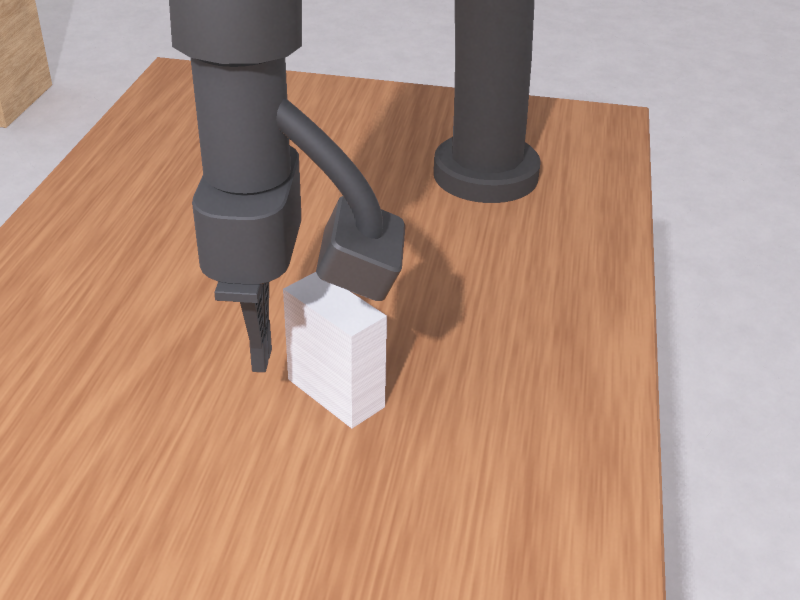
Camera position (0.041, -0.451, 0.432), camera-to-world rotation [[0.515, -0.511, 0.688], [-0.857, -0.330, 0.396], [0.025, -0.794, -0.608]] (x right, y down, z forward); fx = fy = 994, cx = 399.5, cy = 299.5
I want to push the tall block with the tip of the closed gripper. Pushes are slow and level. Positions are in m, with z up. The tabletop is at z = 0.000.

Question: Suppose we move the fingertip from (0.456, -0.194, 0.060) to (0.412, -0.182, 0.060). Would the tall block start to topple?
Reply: Yes
